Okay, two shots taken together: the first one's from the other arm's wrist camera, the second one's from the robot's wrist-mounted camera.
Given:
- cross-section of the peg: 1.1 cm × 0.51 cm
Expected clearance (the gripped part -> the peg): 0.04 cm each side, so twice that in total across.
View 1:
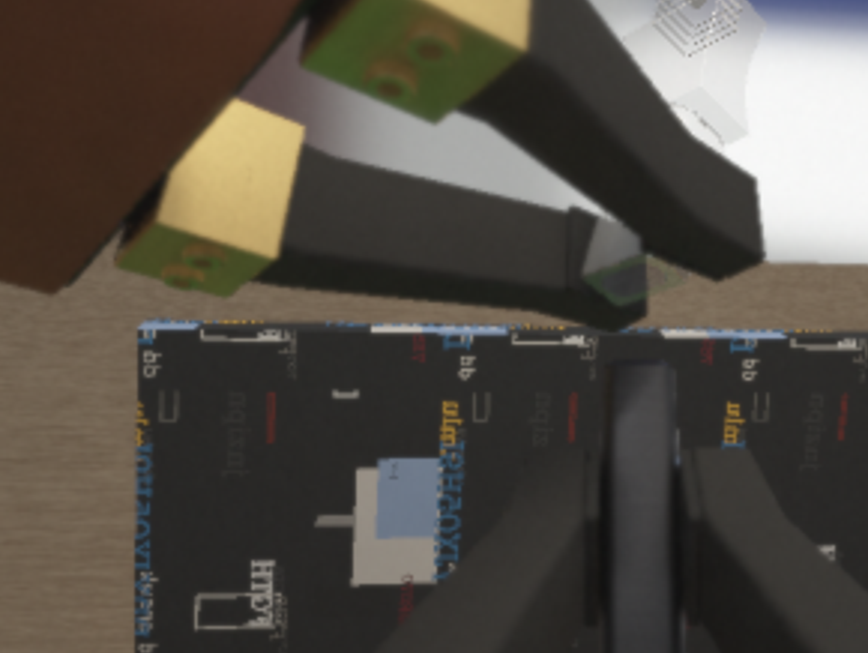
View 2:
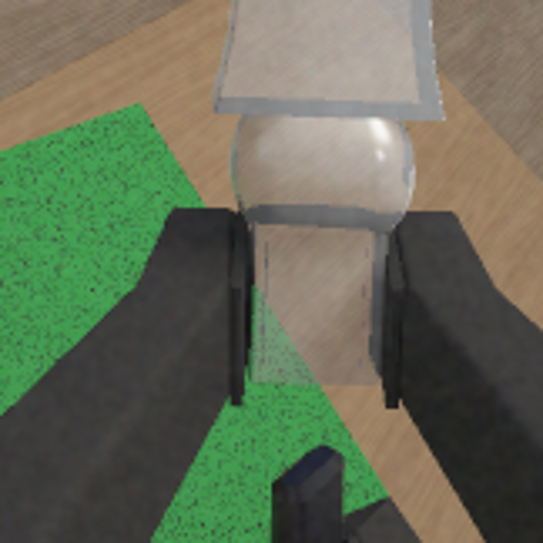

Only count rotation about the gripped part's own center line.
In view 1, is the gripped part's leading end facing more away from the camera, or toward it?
toward
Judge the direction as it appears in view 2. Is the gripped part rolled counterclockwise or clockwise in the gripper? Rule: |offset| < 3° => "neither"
counterclockwise
